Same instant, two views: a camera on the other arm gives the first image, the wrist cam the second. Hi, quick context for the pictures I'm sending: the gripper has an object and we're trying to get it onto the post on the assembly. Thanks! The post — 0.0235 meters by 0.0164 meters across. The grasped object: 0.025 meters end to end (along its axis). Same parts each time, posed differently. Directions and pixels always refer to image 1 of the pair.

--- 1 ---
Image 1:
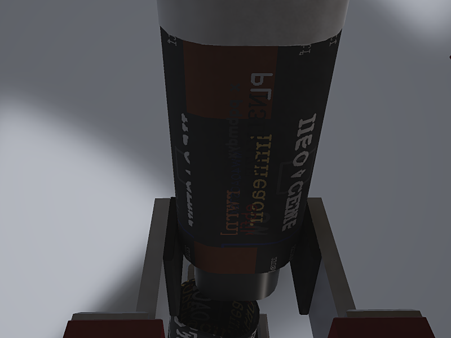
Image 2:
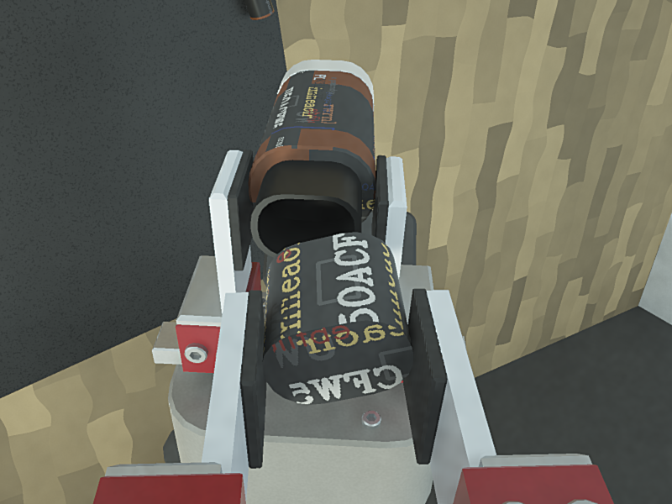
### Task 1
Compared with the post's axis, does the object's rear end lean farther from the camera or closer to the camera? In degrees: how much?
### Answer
5° closer
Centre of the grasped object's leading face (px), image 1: x=215, y=307
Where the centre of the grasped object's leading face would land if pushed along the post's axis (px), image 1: x=215, y=290

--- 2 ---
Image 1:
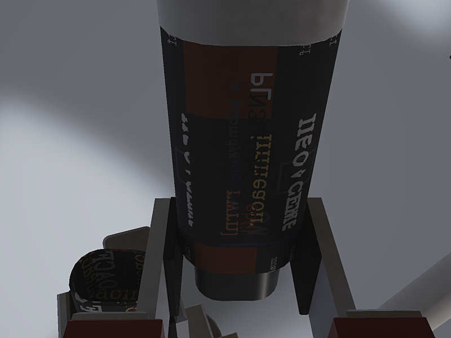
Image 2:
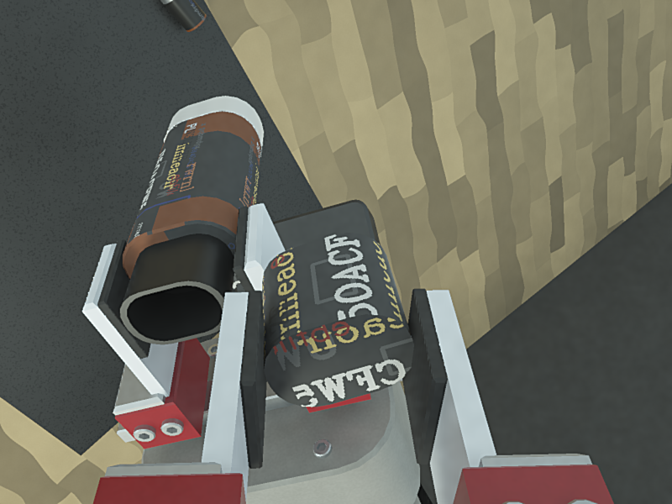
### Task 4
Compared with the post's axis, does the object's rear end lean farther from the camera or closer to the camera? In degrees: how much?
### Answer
2° farther
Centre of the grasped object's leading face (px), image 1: x=116, y=275
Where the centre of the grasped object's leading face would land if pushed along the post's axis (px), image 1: x=114, y=270

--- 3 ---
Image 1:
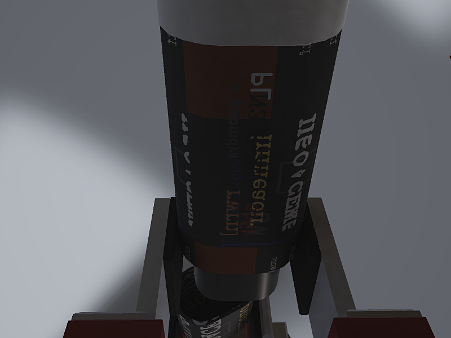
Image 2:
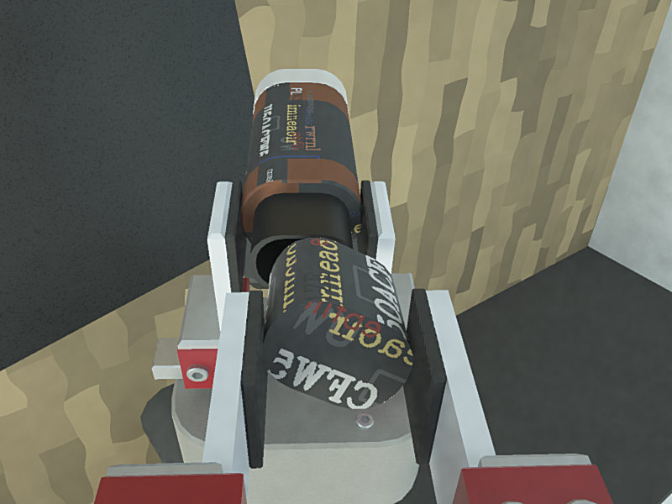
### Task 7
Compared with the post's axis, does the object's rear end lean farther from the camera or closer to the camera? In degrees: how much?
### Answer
12° farther
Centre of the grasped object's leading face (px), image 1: x=214, y=287
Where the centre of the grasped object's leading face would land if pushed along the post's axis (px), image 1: x=214, y=264
